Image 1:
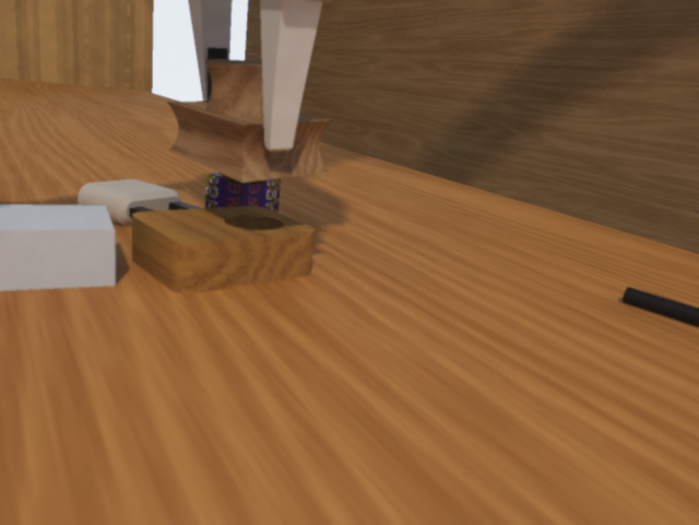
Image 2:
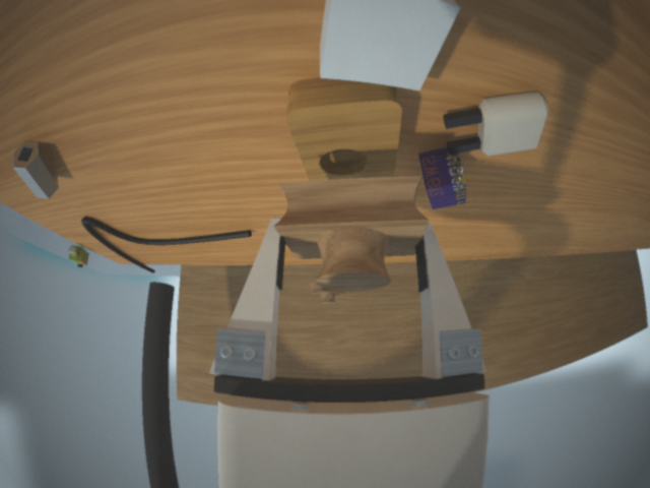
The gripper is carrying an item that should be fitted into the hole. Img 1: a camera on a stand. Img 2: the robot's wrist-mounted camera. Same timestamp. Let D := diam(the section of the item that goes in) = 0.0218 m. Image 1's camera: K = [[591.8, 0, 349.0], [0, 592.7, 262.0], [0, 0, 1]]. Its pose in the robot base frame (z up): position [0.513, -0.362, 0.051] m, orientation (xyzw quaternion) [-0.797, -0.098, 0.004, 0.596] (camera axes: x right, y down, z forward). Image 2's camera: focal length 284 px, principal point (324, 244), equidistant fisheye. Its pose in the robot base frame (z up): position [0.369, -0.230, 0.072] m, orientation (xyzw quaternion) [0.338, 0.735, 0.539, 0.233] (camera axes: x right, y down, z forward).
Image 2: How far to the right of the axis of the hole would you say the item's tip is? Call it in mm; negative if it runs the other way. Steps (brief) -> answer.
Tip at (351, 189), hole at (343, 163)
Gap along the axis ≈ 15.9 mm
Pushed straight in, it lands at (349, 159)
Its miss has a component of 6.5 px to the right
Scale that way ≈ 2.13 px/mm
Offset = 6.5 / 2.13 = 3.1 mm
Answer: +3.1
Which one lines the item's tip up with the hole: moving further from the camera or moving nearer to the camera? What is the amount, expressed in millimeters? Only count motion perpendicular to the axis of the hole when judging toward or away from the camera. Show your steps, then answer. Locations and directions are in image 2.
Image 2: tip at (351, 189), hole at (343, 163)
Image 1: tip at (246, 179), hole at (253, 222)
Let g be the gap along the axis, d the offset away from image 2's camera, and s the offset to the right in image 2
s ≈ 3.0 mm
In image 2 it looks 11.5 mm out along the axis: 0.83 g + 0.56 d - 0.01 s = 11.5
In image 1 it looks -4.0 mm across the axis (right is positive): 0.86 d - 0.5 s = -4.0
Solving: g = 15.9 mm, d = -2.9 mm
Answer: 2.9 mm further
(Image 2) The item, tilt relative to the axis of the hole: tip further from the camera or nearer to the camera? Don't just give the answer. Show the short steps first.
Tip at (351, 189)
30 mm back along its center line: (353, 253)
If it were straight, that would be at (355, 255)
The difference has a component of 1.7 px nearer to the camera
At about 0.68 px/mm, that's 1.7 / 0.68 = 2.5 mm
Its tail end leans asin(2.5 / 30) = 5° that way, so its tip points further from the camera
Answer: Further
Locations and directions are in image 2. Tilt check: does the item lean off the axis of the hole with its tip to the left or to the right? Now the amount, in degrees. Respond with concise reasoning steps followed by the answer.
Tip at (351, 189)
30 mm back along its center line: (353, 253)
If it were straight, that would be at (355, 255)
The difference has a component of 2.7 px to the left
At about 2.51 px/mm, that's 2.7 / 2.51 = 1.1 mm
Its tail end leans asin(1.1 / 30) = 2° that way, so its tip points to the right
Answer: 2 degrees right
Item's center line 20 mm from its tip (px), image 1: (246, 125)
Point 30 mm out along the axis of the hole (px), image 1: (259, 143)
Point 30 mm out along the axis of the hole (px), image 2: (346, 221)
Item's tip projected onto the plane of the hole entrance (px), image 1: (243, 220)
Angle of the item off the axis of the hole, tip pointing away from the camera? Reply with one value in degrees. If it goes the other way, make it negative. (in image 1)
+4
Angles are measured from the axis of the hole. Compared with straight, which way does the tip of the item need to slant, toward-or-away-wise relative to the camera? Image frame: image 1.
Toward the camera
